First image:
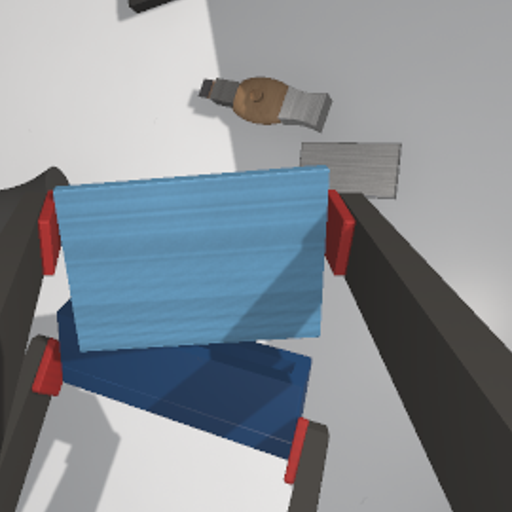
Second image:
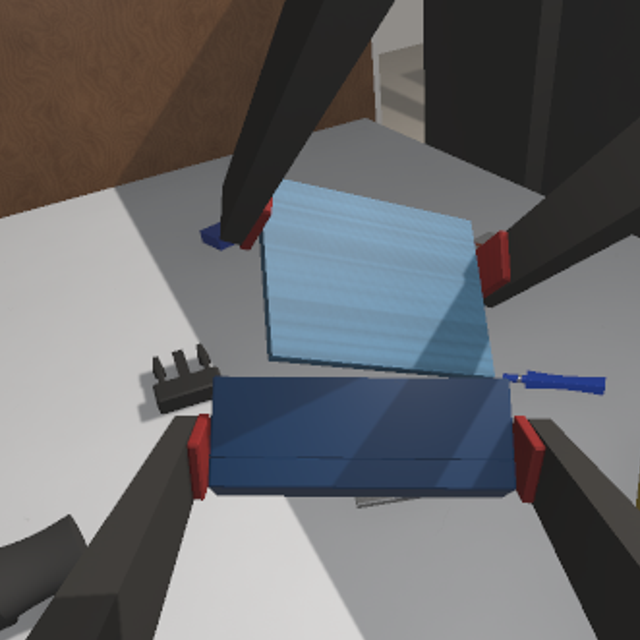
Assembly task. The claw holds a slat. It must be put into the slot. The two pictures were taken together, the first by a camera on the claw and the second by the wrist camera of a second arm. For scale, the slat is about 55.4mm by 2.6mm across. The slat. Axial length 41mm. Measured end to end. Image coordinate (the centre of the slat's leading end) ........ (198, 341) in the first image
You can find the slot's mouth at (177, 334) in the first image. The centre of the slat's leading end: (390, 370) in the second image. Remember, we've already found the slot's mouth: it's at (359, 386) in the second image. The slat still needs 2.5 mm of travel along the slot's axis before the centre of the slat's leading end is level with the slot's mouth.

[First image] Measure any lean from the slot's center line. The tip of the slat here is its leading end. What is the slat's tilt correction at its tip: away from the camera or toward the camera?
The tip needs 2° away from the camera.
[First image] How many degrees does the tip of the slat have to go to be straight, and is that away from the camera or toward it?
2°, away from the camera
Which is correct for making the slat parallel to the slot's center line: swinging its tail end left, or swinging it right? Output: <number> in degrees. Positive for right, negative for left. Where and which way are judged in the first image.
5
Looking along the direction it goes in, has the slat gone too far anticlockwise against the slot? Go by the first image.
Yes
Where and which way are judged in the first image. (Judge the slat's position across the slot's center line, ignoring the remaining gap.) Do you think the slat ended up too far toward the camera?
Yes
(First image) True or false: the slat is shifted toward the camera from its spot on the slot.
True
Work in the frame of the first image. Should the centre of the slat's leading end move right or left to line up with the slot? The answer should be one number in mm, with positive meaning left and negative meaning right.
5.1
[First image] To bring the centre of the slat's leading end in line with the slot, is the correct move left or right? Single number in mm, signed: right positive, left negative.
-5.1
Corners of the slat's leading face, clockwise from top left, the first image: (81, 345), (317, 330), (319, 337), (80, 352)
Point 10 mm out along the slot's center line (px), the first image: (178, 301)
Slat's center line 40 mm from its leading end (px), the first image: (189, 184)
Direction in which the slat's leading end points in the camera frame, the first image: [0.10, 0.89, 0.45]
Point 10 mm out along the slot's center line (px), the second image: (359, 343)
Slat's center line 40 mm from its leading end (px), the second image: (371, 207)
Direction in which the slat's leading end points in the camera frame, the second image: [0.08, 0.97, -0.22]
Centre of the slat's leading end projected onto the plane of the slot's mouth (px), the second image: (390, 381)
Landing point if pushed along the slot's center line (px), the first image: (197, 349)
